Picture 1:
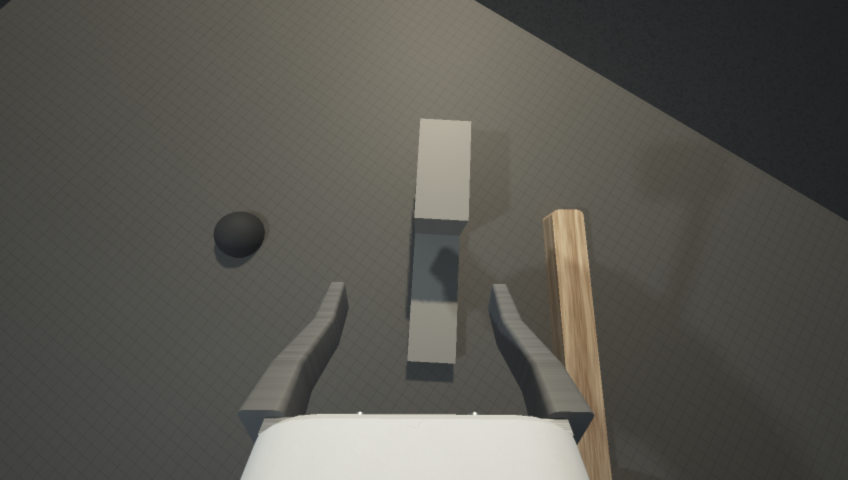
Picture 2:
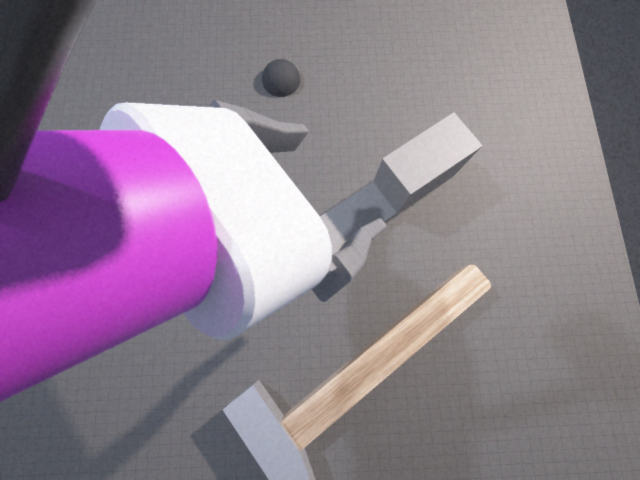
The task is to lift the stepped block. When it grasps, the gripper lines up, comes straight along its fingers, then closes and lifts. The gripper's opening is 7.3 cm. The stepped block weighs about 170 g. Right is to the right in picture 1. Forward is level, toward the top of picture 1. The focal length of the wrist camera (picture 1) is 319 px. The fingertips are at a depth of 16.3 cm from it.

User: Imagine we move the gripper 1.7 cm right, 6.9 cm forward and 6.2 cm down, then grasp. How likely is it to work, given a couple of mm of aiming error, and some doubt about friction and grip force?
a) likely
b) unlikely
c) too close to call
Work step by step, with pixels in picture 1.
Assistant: Open fingertips: (392, 204) and (490, 206)
Their height above the table: 2.9 cm
Way in: clear.
The fingers overlap it by 3.5 cm from their tips.
Width at the pads: 3.5 cm
Once gripped, the pads press on it head-on.
Weight: about 170 g
Center of mass: (439, 210)
The pads can hold that.
Answer: a
